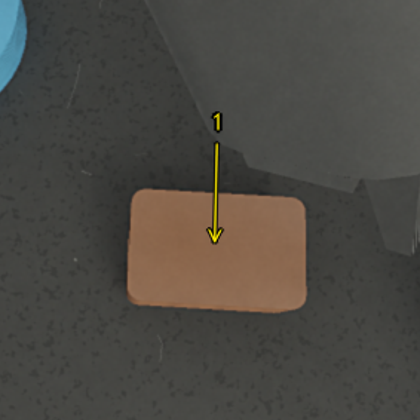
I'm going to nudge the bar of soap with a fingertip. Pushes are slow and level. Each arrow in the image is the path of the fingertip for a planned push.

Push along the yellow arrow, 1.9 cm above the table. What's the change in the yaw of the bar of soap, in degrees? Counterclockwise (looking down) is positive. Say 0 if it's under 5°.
0
